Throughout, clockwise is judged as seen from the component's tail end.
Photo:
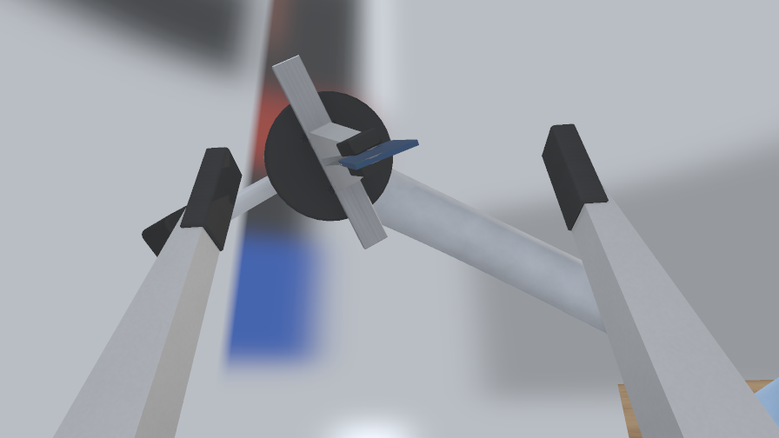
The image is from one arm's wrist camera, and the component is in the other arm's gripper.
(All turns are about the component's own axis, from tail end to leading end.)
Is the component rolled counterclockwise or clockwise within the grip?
Counterclockwise
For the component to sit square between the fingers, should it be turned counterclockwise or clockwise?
Clockwise
